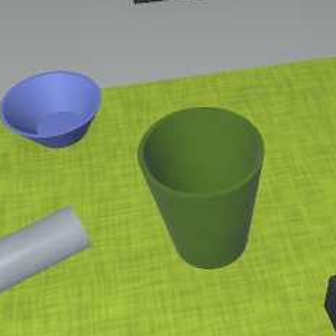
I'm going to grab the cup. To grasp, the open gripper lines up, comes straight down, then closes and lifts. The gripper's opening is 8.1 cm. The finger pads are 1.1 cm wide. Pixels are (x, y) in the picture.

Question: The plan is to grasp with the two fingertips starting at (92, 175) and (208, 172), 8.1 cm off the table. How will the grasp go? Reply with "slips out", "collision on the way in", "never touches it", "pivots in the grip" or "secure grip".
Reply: secure grip
